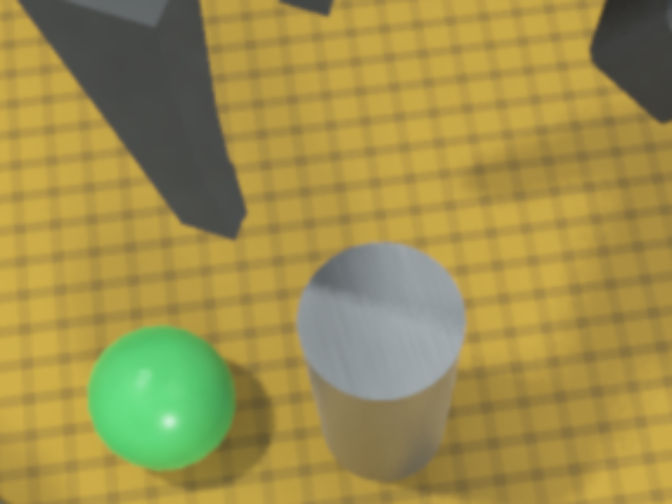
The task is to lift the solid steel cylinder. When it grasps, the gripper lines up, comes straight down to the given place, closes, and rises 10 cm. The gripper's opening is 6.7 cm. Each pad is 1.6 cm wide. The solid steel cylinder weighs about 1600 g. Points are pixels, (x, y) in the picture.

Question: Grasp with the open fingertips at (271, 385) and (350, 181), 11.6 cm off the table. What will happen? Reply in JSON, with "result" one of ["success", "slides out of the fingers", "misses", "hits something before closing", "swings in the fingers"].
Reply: {"result": "misses"}
